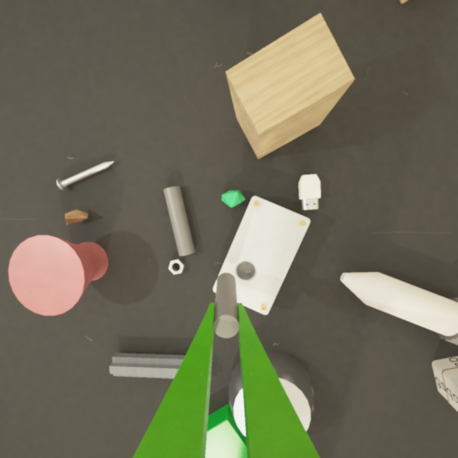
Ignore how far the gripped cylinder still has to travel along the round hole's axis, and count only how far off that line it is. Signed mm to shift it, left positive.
-15 mm
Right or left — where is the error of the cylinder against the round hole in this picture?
Left
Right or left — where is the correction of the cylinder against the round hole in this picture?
Right
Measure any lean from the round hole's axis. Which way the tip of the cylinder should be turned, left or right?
It should be turned to the right.
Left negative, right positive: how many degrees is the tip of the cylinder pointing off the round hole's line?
-6°
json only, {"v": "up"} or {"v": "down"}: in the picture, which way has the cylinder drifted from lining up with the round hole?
{"v": "down"}
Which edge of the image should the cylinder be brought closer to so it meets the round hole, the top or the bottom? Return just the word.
top
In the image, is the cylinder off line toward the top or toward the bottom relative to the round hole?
Toward the bottom
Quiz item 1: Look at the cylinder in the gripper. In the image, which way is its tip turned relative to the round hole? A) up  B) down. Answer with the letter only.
A
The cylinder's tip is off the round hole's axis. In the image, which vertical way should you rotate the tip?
Down
